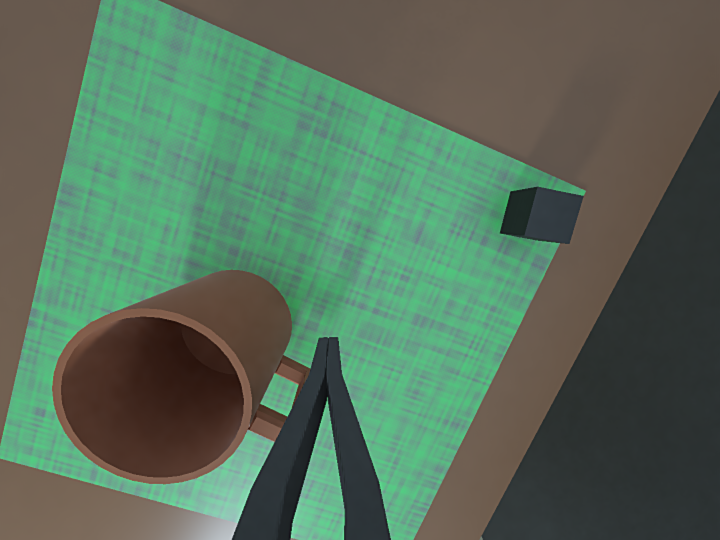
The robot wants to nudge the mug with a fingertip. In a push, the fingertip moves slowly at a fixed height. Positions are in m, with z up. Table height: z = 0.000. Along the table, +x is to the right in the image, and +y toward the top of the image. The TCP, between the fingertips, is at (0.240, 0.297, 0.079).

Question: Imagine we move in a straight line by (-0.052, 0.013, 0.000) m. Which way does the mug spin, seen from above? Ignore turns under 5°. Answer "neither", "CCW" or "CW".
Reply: CCW

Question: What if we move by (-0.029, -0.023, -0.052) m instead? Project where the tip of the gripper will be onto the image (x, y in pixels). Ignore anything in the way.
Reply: (290, 349)

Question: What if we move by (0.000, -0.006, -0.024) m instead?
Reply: (332, 340)

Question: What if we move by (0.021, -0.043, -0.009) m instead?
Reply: (370, 417)

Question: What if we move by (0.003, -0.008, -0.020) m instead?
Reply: (336, 347)
